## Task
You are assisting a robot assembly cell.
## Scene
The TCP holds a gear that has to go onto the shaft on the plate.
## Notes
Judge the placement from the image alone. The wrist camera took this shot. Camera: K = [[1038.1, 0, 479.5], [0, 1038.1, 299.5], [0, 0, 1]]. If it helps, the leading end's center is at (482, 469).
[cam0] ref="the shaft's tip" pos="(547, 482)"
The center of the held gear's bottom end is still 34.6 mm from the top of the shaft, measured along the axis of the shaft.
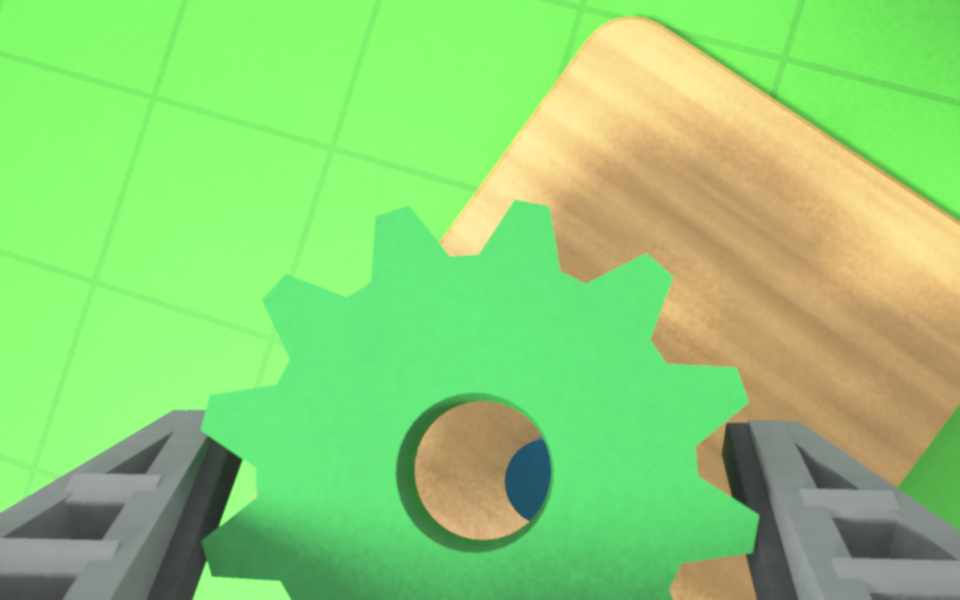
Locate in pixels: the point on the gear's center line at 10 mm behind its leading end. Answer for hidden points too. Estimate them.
(477, 471)
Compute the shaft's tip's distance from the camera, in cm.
13.6 cm
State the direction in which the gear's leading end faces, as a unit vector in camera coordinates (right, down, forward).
[0.05, 0.15, 0.99]
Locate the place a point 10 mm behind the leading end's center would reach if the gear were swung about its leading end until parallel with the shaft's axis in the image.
(466, 479)
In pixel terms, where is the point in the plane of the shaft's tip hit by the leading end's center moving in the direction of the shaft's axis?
(519, 447)
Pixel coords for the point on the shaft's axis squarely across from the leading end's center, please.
(519, 516)
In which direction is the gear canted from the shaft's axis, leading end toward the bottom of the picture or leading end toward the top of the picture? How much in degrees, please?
Down, 4°
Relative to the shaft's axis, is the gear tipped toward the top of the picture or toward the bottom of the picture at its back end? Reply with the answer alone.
Up
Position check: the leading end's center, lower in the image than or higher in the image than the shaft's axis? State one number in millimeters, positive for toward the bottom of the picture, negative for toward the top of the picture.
-4.4
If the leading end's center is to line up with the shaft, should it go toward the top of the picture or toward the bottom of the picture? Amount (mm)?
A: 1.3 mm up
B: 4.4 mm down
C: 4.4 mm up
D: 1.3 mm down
B
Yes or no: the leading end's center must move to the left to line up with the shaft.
No
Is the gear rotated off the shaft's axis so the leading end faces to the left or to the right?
Left
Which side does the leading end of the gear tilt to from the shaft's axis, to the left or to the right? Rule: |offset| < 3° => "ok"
Left
